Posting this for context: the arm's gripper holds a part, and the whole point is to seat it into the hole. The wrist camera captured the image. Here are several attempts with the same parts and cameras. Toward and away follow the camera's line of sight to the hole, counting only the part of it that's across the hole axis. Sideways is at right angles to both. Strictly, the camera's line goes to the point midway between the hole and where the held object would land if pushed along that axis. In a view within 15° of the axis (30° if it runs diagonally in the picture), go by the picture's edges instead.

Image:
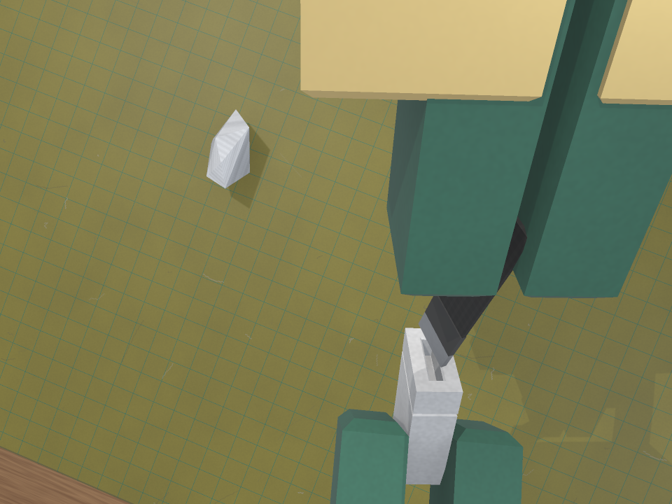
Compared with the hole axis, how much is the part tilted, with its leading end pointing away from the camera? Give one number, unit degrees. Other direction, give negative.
18
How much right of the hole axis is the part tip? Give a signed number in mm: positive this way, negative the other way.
0
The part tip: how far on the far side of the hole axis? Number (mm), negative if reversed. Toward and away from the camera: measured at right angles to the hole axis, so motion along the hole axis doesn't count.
1
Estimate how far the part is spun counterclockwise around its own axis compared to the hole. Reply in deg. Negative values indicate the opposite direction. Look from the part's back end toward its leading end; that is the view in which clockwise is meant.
22
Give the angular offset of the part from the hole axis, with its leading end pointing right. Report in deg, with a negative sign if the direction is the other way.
-11
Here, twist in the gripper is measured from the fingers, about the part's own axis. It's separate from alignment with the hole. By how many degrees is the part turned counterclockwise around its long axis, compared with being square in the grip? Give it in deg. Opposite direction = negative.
21
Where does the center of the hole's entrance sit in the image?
[432, 358]
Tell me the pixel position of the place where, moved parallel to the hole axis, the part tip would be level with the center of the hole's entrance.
[430, 351]
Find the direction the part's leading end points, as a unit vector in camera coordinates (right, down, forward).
[-0.14, 0.58, 0.80]

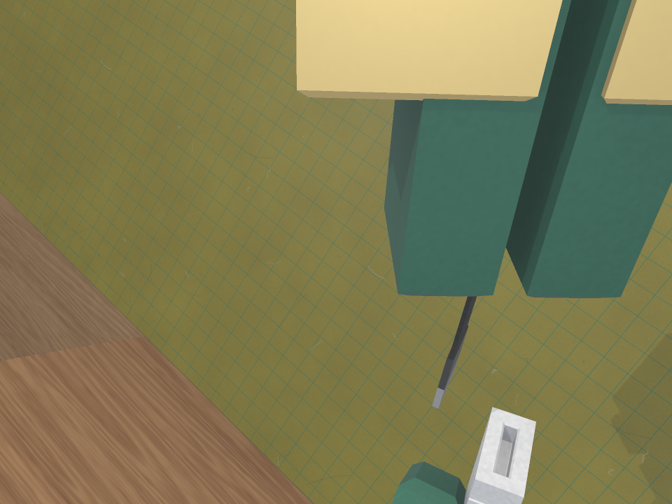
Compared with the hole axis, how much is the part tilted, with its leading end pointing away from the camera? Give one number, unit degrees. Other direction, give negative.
-3
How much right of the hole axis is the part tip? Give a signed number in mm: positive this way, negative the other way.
-11
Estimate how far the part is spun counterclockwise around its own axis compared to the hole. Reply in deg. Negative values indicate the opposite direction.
-3
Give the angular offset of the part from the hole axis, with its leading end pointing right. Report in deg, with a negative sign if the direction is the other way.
-3
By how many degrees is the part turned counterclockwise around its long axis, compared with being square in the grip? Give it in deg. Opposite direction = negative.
-27
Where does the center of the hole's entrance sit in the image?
[507, 448]
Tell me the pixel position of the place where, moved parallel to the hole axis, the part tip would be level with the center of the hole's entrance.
[435, 422]
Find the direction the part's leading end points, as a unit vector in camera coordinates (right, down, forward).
[-0.11, 0.81, 0.57]

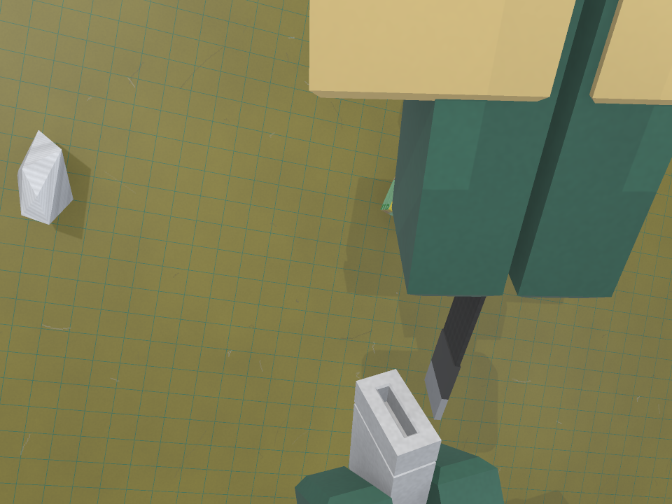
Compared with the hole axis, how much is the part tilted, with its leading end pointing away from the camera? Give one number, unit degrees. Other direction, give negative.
-9
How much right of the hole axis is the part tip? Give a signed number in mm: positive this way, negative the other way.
5
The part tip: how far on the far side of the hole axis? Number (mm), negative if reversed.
2
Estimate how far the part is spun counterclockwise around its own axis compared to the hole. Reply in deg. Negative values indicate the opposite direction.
-21
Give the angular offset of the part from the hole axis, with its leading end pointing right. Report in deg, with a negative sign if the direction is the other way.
-6
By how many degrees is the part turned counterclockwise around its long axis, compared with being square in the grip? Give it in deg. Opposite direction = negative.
1
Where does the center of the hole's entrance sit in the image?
[396, 409]
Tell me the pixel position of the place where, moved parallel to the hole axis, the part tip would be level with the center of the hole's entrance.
[430, 408]
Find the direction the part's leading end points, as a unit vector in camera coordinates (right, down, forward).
[-0.18, 0.85, 0.49]

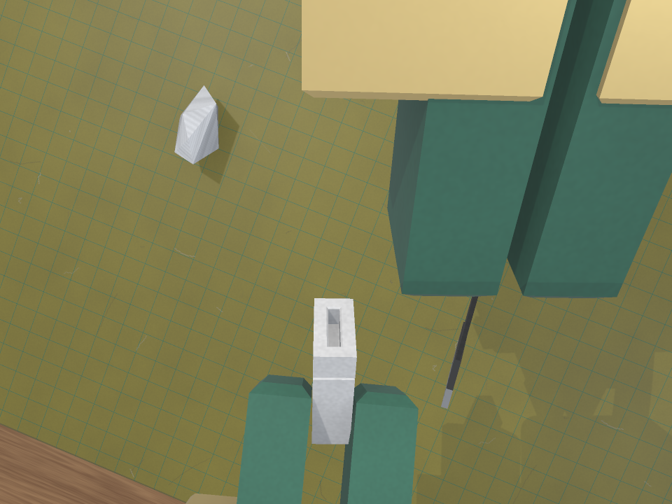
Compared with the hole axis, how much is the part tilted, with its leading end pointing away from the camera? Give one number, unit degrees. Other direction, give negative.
-1
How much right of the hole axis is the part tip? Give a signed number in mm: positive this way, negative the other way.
19
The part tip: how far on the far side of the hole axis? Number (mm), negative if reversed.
-10
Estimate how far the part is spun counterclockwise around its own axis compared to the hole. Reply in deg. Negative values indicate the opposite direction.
-20
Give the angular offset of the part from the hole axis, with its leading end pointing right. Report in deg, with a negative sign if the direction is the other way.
-2
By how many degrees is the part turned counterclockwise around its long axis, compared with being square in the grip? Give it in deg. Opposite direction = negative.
-20
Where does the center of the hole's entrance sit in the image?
[334, 326]
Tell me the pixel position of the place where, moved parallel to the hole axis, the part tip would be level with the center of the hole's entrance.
[448, 390]
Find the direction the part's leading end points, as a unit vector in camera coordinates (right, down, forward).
[-0.07, 0.81, 0.58]

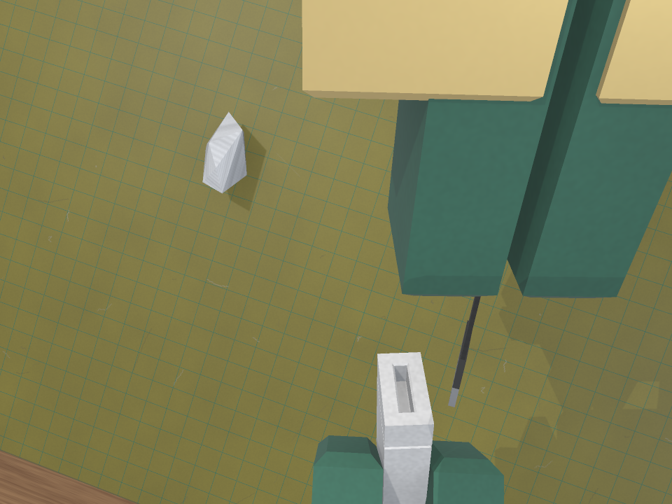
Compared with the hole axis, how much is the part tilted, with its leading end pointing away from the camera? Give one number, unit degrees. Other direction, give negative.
0
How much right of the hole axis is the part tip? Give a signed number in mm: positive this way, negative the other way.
8
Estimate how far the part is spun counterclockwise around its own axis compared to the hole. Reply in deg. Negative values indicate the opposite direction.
-20
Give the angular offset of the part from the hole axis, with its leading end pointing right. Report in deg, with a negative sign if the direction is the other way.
-4
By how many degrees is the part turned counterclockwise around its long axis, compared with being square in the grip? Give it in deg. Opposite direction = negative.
-20
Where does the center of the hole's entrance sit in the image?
[403, 386]
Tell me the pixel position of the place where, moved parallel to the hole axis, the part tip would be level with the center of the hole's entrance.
[455, 386]
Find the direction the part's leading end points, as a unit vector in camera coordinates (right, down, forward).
[-0.03, 0.80, 0.60]

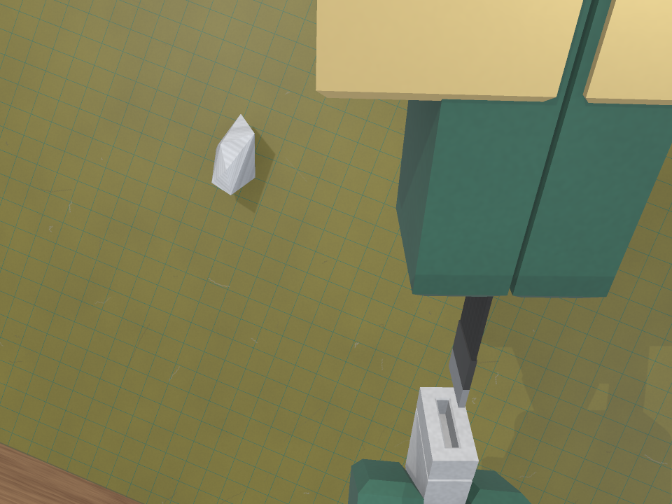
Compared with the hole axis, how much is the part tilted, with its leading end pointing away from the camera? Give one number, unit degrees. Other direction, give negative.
0
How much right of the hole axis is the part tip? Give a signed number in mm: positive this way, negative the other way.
0
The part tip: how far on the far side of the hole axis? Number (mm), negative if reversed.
0
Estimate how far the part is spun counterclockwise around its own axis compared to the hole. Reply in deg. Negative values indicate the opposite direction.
0
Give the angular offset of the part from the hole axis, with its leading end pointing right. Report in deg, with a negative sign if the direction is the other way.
0
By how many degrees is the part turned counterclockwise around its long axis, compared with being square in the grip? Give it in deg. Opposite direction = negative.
0
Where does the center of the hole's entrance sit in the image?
[447, 421]
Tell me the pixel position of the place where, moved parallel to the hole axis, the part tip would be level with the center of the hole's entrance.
[447, 421]
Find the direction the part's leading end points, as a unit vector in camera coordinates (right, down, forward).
[-0.03, 0.80, 0.60]

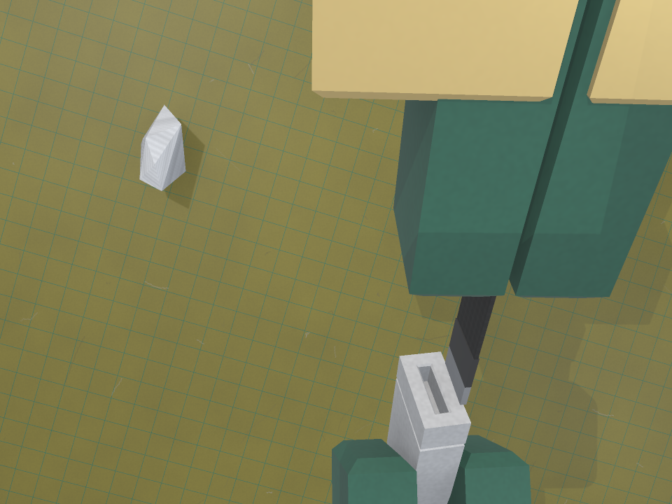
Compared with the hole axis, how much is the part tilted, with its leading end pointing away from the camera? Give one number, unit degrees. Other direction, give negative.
1
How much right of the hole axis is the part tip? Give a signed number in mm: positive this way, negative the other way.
3
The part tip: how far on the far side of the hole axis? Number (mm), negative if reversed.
1
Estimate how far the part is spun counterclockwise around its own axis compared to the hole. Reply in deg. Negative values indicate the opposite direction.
-2
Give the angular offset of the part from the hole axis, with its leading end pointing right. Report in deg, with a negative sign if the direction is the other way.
-1
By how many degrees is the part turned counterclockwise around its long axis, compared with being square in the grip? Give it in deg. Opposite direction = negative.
6
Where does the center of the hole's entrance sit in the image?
[433, 387]
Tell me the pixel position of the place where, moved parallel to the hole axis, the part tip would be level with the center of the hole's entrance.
[454, 387]
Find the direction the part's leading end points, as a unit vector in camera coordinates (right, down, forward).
[-0.04, 0.79, 0.62]

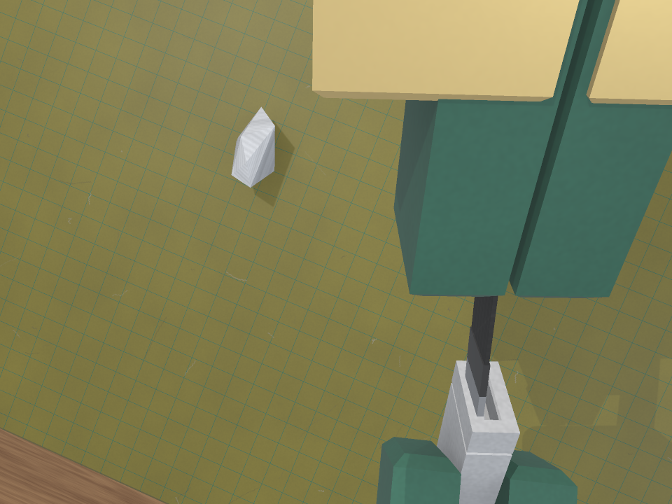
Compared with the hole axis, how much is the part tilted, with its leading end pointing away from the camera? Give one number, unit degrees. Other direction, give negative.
-1
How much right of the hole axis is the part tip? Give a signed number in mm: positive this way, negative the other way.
-2
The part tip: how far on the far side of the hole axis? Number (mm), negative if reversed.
-4
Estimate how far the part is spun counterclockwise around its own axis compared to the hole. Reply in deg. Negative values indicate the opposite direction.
1
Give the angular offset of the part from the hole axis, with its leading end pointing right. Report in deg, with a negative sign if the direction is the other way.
6
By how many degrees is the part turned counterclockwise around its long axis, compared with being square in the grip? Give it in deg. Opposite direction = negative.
0
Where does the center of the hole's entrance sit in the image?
[486, 394]
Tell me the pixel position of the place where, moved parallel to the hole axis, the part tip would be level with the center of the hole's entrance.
[470, 408]
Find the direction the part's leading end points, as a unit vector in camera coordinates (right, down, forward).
[0.05, 0.84, 0.54]
